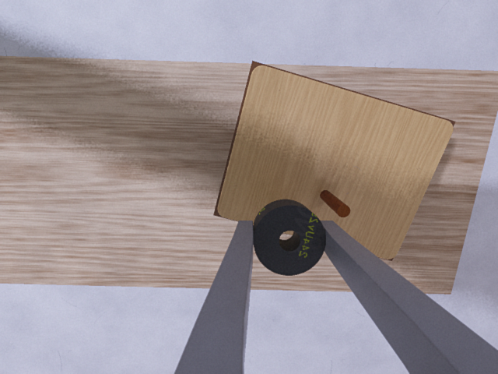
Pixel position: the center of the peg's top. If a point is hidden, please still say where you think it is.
(343, 211)
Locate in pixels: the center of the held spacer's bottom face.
(284, 230)
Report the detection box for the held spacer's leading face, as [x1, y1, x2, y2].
[252, 199, 316, 260]
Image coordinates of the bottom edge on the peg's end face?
(343, 217)
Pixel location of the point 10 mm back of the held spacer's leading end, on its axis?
(287, 235)
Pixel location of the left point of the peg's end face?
(337, 211)
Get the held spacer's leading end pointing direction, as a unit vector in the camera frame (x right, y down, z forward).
[-0.01, -0.12, 0.99]
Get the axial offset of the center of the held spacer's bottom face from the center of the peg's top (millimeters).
3.8
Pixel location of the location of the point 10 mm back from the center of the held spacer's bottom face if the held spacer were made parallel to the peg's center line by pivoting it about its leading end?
(286, 237)
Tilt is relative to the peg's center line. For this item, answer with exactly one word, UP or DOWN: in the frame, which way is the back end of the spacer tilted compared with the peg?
UP
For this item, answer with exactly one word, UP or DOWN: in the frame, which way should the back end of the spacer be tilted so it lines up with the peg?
DOWN
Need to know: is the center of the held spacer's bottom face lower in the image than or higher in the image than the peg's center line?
Lower
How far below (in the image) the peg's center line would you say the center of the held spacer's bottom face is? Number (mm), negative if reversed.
11.2
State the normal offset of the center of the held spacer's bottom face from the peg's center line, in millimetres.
38.6
